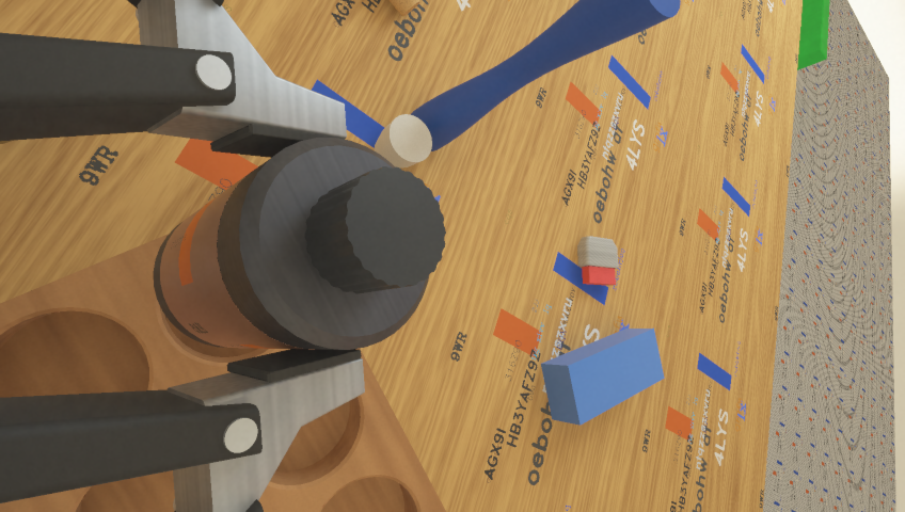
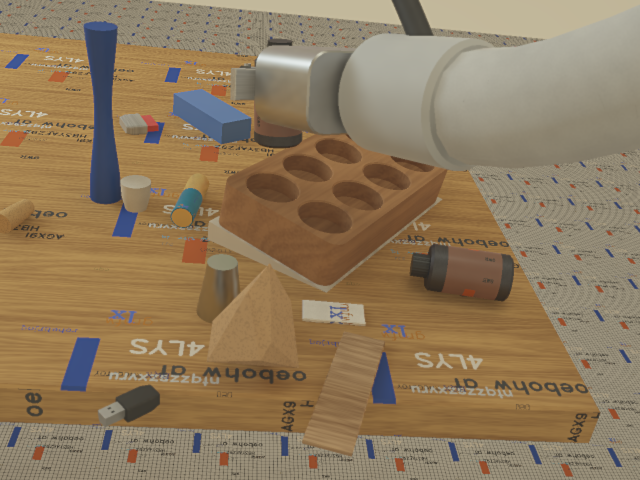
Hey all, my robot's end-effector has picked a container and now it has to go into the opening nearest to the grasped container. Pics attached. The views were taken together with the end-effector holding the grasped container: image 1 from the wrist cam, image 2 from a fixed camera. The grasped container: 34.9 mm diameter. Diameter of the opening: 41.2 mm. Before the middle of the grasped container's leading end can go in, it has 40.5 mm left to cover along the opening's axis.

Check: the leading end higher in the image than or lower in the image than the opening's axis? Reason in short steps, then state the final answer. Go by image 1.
Leading end at [231, 277], opening at [232, 299]
Gap along the axis ≈ 40.5 mm
Pushed straight in, it lands at [224, 280]
Its miss has a component of 19.6 px up in the image
Scale that way ≈ 3.06 px/mm
Offset = 19.6 / 3.06 = 6.4 mm
Answer: higher
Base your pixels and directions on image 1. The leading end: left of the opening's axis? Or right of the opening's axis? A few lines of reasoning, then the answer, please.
Leading end at [231, 277], opening at [232, 299]
Gap along the axis ≈ 40.5 mm
Pushed straight in, it lands at [224, 280]
Its miss has a component of 8.7 px left
Scale that way ≈ 3.36 px/mm
Offset = 8.7 / 3.36 = 2.6 mm
Answer: left
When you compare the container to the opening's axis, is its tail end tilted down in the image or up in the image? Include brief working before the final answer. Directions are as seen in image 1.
Leading end at [231, 277]
50 mm back along its center line: [325, 248]
If it were straight, that would be at [248, 270]
The difference has a component of 24.4 px up in the image
At about 5.93 px/mm, that's 24.4 / 5.93 = 4.1 mm
Its tail end leans asin(4.1 / 50) = 5° that way, so its leading end points down in the image
Answer: up
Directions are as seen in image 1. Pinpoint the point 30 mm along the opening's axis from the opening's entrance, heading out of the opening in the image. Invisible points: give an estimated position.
[238, 301]
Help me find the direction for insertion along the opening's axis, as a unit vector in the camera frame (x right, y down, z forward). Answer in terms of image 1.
[-0.46, 0.06, 0.88]
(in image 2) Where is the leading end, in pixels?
[278, 142]
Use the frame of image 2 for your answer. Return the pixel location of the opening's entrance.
[273, 186]
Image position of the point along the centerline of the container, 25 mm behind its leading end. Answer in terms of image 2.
[278, 108]
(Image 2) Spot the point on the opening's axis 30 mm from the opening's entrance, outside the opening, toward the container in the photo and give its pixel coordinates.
[281, 152]
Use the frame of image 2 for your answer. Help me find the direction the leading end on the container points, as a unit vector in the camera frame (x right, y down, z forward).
[-0.04, 0.91, 0.41]
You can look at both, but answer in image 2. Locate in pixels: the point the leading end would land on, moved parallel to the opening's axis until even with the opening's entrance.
[267, 188]
